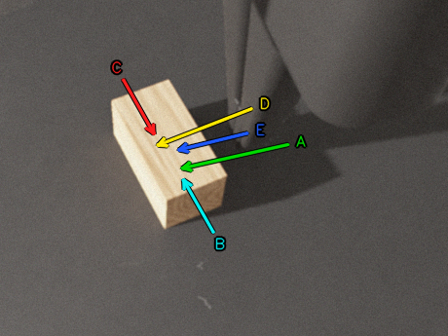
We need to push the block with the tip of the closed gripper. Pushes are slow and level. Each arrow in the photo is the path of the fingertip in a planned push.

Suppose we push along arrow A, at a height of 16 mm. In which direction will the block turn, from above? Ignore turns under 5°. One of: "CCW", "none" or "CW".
CW
